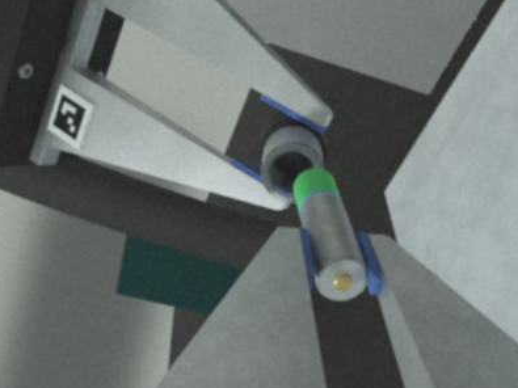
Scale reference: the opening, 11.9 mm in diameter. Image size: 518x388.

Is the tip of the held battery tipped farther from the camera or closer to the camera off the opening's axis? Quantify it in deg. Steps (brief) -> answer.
Tip at [314, 186]
30 mm back along its center line: [331, 245]
If it were straight, that would be at [319, 228]
The difference has a component of 18.1 px farther from the camera
At about 4.31 px/mm, that's 18.1 / 4.31 = 4.2 mm
Its tail end leans asin(4.2 / 30) = 8° that way, so its tip points closer to the camera
Final answer: 8° closer
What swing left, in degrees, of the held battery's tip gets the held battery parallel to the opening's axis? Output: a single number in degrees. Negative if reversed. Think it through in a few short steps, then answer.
Tip at [314, 186]
30 mm back along its center line: [331, 245]
If it were straight, that would be at [319, 228]
The difference has a component of 11.9 px right
At about 4.7 px/mm, that's 11.9 / 4.7 = 2.5 mm
Its tail end leans asin(2.5 / 30) = 5° that way, so its tip points left
Final answer: -5
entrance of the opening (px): [292, 173]
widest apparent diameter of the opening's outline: 44 px
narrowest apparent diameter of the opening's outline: 42 px
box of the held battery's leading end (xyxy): [294, 168, 333, 204]
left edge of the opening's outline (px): [271, 175]
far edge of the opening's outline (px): [294, 194]
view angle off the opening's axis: 16°
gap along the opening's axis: 12.2 mm
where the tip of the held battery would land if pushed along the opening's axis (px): [312, 173]
